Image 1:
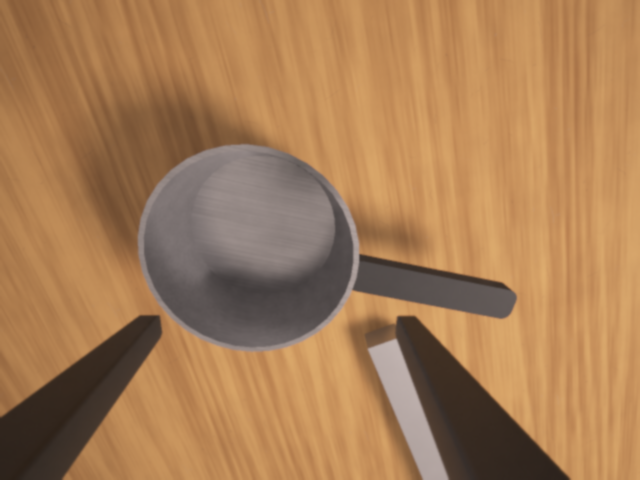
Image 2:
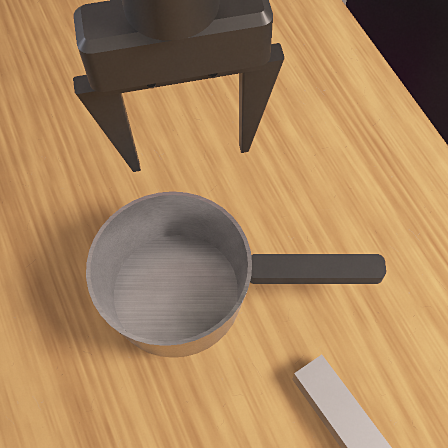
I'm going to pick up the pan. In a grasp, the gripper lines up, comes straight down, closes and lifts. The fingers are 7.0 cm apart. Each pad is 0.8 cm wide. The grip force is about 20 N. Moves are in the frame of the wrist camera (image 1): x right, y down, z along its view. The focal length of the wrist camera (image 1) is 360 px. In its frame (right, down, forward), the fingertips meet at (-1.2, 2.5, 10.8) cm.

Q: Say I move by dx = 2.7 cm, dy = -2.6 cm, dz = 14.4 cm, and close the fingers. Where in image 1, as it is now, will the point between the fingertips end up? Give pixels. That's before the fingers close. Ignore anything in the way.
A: (340, 238)

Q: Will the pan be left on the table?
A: No
